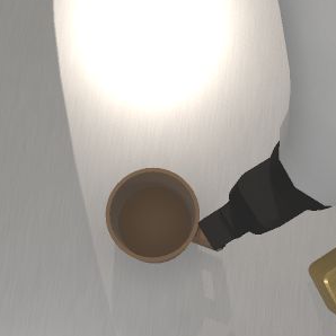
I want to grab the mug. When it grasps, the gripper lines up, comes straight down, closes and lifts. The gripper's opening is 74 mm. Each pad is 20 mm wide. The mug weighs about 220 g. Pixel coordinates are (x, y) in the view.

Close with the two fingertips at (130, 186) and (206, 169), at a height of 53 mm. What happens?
A finger hits the mug on the way in.
